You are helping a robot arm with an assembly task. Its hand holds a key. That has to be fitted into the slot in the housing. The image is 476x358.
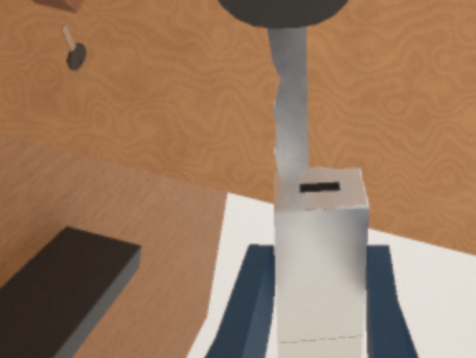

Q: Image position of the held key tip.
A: (289, 181)
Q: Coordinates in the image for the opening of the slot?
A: (319, 187)
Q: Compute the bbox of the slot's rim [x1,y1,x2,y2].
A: [298, 181, 340, 193]
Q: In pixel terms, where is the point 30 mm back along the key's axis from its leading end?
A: (285, 21)
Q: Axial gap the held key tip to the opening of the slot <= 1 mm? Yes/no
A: yes
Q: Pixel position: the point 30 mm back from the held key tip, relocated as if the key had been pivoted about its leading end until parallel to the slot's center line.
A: (287, 24)
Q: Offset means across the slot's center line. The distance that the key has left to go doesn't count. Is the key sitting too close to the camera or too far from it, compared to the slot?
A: Too far
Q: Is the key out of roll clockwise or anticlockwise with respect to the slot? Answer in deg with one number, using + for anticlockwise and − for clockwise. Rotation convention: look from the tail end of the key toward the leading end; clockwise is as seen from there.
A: 2
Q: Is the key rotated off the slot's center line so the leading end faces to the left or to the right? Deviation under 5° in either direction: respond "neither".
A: neither
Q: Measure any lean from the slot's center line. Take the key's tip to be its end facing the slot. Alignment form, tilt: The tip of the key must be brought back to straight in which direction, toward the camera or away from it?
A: The tip must be brought back 2° away from the camera.
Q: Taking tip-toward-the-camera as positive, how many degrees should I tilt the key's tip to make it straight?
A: -2 degrees
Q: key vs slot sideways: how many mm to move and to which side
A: 5.3 mm, right
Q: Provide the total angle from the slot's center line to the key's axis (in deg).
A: 2°
